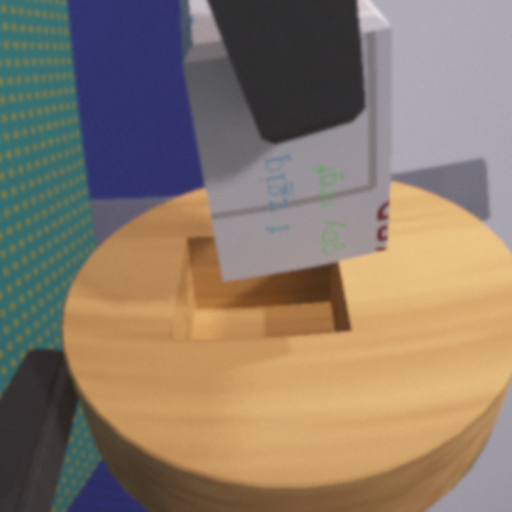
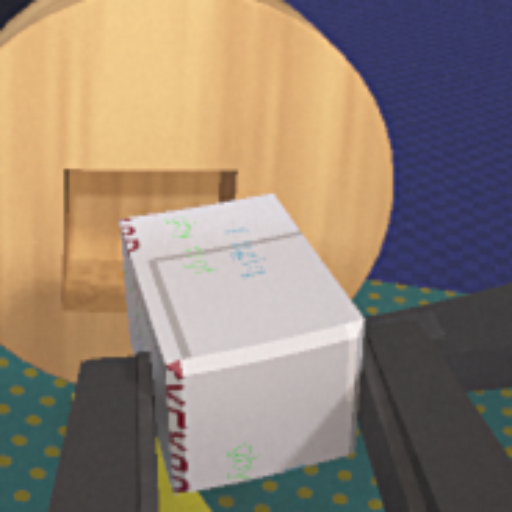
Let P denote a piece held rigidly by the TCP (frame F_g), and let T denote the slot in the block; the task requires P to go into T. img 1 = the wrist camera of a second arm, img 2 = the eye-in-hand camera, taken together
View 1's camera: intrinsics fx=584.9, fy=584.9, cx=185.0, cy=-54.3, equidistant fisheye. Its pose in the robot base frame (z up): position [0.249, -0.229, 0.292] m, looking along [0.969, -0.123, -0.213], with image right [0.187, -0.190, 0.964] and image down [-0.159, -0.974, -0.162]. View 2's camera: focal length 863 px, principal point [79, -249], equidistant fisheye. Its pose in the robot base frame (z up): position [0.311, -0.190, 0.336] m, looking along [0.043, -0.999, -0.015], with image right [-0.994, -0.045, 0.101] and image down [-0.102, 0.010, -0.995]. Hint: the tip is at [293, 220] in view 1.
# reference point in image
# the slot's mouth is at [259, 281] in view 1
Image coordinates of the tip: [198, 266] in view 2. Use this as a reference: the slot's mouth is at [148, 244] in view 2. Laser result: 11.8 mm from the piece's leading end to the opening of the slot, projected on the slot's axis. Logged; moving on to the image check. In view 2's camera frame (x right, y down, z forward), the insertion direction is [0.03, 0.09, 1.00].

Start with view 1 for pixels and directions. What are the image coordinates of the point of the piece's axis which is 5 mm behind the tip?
[290, 183]
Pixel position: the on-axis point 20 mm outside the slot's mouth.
[251, 132]
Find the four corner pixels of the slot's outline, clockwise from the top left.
[186, 236], [332, 228], [352, 331], [168, 339]
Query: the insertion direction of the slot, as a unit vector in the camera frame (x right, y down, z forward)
[0.10, 0.99, 0.14]
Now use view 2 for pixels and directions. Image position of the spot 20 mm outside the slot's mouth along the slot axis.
[156, 340]
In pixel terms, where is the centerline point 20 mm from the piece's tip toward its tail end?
[255, 387]
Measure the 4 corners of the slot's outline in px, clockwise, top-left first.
[64, 168], [237, 169], [226, 311], [62, 311]
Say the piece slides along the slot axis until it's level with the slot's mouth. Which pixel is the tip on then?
[188, 216]
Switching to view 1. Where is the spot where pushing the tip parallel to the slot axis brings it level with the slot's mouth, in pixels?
[294, 304]
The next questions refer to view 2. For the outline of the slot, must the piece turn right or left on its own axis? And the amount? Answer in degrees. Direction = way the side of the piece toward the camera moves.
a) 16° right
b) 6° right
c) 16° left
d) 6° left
b
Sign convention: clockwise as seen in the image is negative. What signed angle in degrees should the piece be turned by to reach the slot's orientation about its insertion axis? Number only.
-6
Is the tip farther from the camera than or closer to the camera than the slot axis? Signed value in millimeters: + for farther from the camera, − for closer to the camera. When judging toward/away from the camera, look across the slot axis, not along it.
-3
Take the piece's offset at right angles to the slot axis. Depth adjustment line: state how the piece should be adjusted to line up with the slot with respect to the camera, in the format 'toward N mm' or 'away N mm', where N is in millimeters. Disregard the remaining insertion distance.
away 3 mm
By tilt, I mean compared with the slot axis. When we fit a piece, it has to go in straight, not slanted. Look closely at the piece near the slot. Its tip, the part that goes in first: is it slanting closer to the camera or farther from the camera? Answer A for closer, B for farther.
A
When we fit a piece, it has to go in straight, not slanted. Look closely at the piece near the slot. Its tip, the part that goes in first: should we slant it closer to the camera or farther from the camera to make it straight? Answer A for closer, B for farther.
B
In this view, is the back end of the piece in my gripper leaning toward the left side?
No
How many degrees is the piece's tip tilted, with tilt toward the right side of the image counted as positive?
-7°
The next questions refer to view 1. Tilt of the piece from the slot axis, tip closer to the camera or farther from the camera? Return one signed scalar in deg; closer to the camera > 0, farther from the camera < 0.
-8
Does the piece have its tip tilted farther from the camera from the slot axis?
yes
